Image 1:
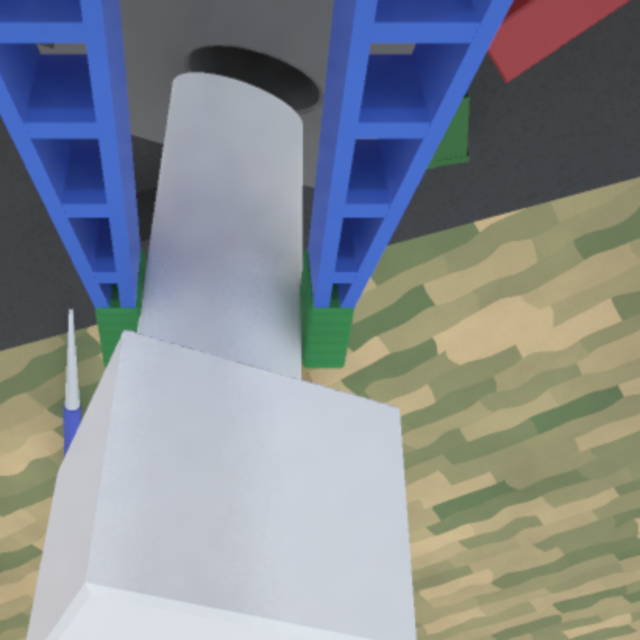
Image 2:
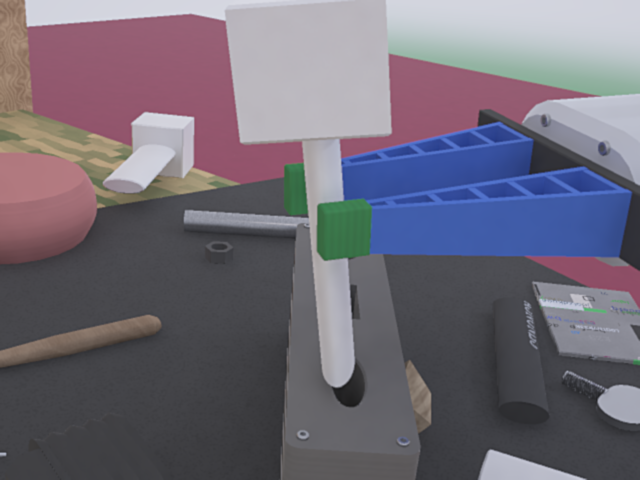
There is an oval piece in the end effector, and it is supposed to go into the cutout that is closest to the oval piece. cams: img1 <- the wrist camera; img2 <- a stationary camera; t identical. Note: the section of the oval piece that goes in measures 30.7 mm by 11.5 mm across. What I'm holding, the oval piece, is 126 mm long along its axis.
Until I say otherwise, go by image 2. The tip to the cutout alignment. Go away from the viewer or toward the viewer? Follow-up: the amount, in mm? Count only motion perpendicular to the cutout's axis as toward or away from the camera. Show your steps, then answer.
Image 2: tip at (338, 364), cutout at (348, 379)
Image 1: tip at (238, 102), cutout at (254, 80)
Let g be the gap along the axis, d the offset away from image 2's camera, and s the offset to the right in image 2
s ≈ -4.0 mm
In image 2 it looks 4.9 mm out along the axis: 0.83 g + 0.55 d = 4.9
In image 1 it looks -3.8 mm across the axis (right is positive): -0.87 d + 0.48 s = -3.8
Solving: g = 4.5 mm, d = 2.2 mm
Answer: 2.2 mm toward
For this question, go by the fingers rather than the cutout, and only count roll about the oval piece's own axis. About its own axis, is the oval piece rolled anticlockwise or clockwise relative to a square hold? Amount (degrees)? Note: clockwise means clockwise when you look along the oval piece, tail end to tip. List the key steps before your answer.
Across its tip, its midline runs from (324, 364) to (352, 363)
Square in the fingers, that would run from (325, 367) to (351, 361)
So it's rolled about 21° clockwise
Answer: 21° clockwise
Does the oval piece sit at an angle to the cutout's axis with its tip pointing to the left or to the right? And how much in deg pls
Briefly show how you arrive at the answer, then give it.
Tip at (338, 364)
50 mm back along its center line: (328, 234)
If it were straight, that would be at (352, 234)
The difference has a component of 24.1 px to the left
At about 3.05 px/mm, that's 24.1 / 3.05 = 7.9 mm
Its tail end leans asin(7.9 / 50) = 9° that way, so its tip points to the right
Answer: 9° right
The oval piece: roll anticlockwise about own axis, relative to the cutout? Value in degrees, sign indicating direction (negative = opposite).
-3
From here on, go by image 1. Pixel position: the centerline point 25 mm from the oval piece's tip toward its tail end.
(233, 179)
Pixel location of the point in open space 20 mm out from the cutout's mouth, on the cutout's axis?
(257, 126)
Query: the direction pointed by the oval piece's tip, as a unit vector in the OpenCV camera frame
[0.06, -0.83, 0.55]
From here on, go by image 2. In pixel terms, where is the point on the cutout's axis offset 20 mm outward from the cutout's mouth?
(353, 330)
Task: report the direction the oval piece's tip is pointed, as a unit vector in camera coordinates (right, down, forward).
[0.08, 0.92, 0.39]
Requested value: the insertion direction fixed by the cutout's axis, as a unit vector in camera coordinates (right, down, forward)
[-0.08, 0.91, 0.40]
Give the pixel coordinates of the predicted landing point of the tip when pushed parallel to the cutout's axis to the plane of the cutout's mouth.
(337, 374)
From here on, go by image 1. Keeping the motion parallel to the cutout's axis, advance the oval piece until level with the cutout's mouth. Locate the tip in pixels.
(238, 93)
